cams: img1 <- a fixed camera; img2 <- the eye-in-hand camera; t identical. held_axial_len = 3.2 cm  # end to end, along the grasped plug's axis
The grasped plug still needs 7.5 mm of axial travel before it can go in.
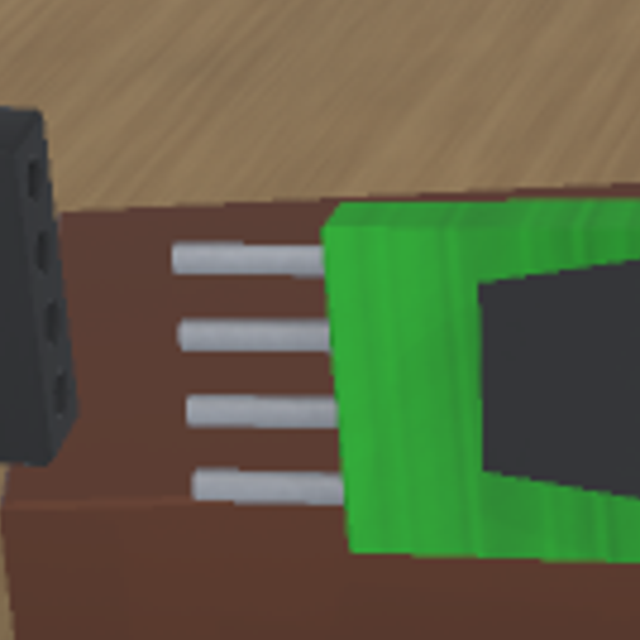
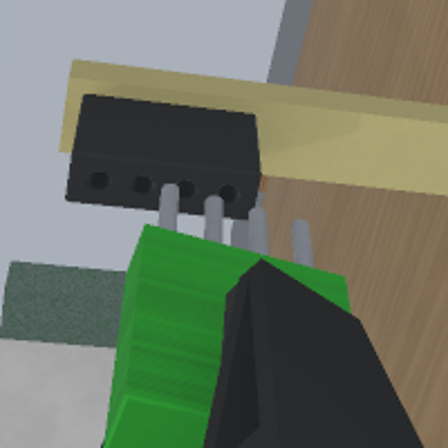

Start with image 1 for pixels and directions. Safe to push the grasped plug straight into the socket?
Not yet. Roll the grasped plug 9.4° counterclockwise, as seen from its tail end. Move the grasped plug 5.0 mm toward the top of the picture and 7.0 mm to the near side. Then guide it straight in.

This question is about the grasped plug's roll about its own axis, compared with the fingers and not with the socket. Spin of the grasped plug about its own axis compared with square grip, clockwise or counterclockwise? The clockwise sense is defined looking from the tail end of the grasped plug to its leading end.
Counterclockwise
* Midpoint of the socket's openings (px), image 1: (48, 287)
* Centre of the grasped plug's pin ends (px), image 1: (186, 372)
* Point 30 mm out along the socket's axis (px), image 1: (511, 308)
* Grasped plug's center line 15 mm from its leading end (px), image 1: (413, 376)
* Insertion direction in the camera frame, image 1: [-0.92, 0.03, 0.38]
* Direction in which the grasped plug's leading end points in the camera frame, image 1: [-0.93, 0.06, 0.37]
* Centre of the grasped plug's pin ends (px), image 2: (235, 208)
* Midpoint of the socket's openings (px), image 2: (163, 188)
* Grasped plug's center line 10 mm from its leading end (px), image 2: (236, 269)
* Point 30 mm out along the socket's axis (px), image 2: (154, 391)
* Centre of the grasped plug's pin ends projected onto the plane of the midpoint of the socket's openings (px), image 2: (233, 168)
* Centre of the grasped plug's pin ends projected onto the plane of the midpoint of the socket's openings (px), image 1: (77, 366)

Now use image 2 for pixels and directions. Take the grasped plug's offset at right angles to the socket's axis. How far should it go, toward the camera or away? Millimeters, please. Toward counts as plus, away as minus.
-2.6 mm

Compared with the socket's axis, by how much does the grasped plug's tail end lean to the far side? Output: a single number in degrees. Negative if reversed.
-1.4

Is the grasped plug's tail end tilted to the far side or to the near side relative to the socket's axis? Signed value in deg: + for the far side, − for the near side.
-1.4
